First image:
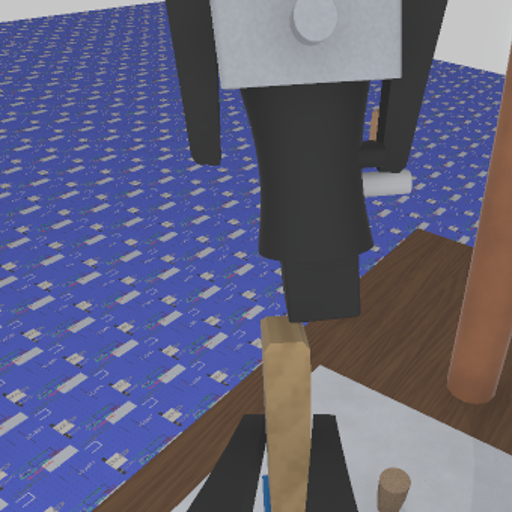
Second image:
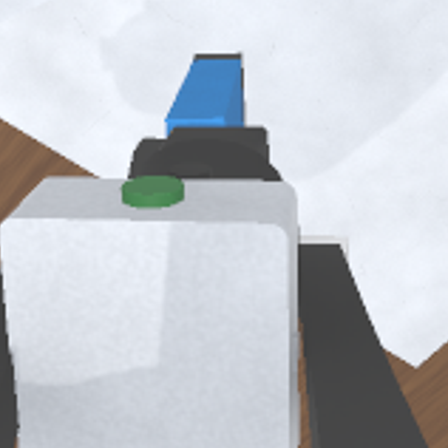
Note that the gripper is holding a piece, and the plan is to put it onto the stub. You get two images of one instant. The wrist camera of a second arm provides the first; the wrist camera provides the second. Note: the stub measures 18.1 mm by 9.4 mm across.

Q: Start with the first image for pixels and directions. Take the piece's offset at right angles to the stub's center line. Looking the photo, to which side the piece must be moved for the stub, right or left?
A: Left
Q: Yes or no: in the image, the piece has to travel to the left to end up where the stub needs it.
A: Yes
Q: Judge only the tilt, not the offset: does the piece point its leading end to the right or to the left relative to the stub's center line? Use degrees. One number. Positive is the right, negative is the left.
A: 4
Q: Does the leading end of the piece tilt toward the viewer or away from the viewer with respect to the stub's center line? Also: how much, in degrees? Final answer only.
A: 0 degrees
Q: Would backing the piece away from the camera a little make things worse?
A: Yes
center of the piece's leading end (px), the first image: (319, 301)
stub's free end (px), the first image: (283, 328)
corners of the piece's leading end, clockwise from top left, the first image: (282, 288), (344, 282), (361, 316), (289, 324)
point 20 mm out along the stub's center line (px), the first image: (280, 236)
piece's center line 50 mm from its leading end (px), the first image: (302, 57)
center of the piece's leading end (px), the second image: (221, 197)
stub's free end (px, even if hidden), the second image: (171, 250)
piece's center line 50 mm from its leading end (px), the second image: (163, 337)
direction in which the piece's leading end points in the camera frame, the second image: [0.13, -0.29, 0.95]
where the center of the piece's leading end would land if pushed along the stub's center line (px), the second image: (222, 193)
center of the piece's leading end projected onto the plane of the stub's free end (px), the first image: (319, 310)
